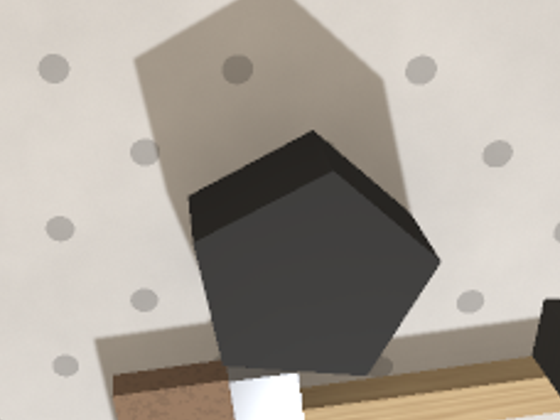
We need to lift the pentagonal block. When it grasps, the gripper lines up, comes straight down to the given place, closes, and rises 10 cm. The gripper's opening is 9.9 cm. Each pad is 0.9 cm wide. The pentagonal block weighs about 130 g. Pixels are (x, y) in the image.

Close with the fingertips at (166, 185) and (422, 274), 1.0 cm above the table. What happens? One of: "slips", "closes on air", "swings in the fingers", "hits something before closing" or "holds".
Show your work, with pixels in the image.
Way in: clear.
The fingers overlap it by 2.2 cm from their tips.
Width at the pads: 7.5 cm
Once gripped, the pads press on it about 20° from head-on.
Weight: about 130 g
Center of mass: (302, 260), 0.8 cm horizontally from the middle of where it's gripped
The pads can hold that.
Answer: holds
